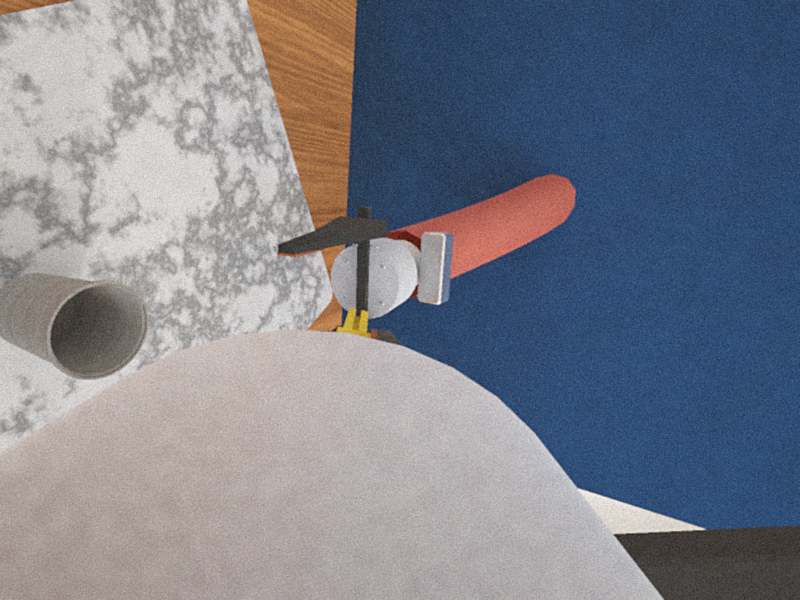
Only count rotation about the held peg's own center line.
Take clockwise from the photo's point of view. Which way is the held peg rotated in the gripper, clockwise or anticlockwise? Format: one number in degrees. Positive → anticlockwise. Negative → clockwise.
-14

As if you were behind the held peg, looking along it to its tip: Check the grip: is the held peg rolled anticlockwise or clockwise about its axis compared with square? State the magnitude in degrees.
clockwise, 14°

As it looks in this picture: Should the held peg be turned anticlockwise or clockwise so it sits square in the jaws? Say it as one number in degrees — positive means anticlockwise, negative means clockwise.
14

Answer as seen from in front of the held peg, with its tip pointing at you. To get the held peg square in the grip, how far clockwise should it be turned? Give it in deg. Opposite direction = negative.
14
